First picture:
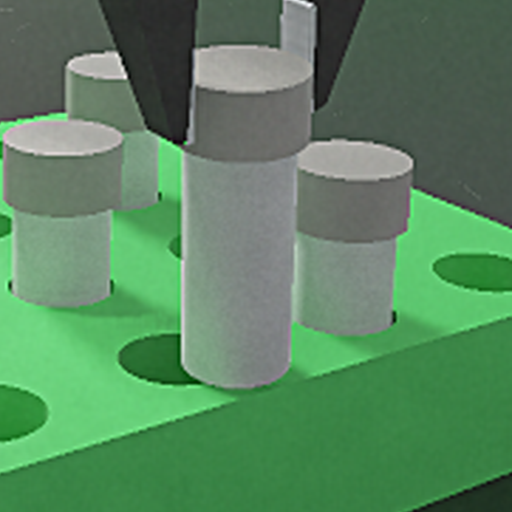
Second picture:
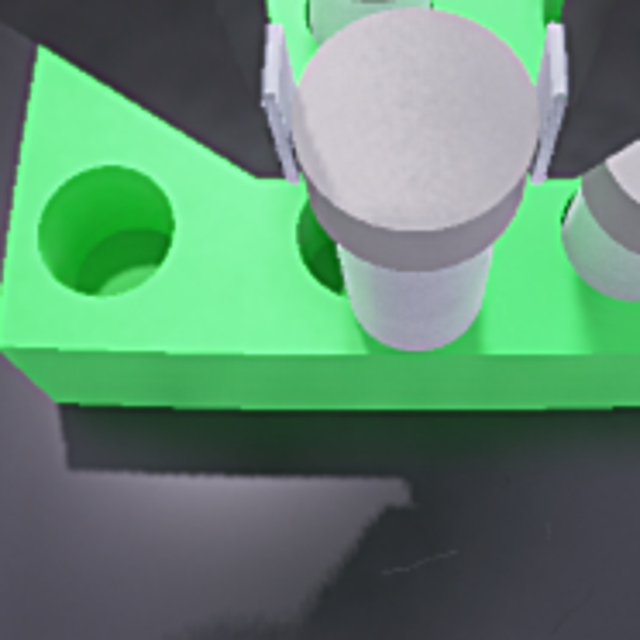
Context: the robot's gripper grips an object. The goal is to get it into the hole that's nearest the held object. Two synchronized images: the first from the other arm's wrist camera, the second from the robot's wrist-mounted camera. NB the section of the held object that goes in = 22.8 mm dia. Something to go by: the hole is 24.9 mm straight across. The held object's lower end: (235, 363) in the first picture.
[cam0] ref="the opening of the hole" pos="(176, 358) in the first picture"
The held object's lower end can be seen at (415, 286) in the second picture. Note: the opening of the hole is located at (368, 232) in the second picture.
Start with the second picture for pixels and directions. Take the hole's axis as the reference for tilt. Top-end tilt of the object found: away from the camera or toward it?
The top end is tilted 3° toward the camera.

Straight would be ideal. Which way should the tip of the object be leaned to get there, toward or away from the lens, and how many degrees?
Toward the lens, 3°

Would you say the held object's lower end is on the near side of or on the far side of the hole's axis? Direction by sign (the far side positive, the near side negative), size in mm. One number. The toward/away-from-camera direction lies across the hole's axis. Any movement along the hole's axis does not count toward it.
-9

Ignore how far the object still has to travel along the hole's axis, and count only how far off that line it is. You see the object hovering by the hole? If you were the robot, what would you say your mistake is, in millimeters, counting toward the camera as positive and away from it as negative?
+9 mm

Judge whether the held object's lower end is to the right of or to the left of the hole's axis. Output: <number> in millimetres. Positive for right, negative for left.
9

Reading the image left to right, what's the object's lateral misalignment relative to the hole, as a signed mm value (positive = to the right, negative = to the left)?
+9 mm
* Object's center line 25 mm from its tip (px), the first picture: (237, 255)
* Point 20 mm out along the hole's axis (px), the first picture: (179, 270)
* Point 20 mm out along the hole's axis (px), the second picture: (370, 183)
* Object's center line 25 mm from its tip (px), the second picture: (415, 236)
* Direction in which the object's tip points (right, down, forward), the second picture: [0.00, 0.38, 0.93]
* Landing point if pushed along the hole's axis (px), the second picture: (415, 288)
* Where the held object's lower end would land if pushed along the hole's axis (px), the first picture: (235, 367)

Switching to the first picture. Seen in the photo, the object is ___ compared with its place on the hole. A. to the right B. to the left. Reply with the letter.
A

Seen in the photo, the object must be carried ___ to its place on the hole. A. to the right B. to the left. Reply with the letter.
B
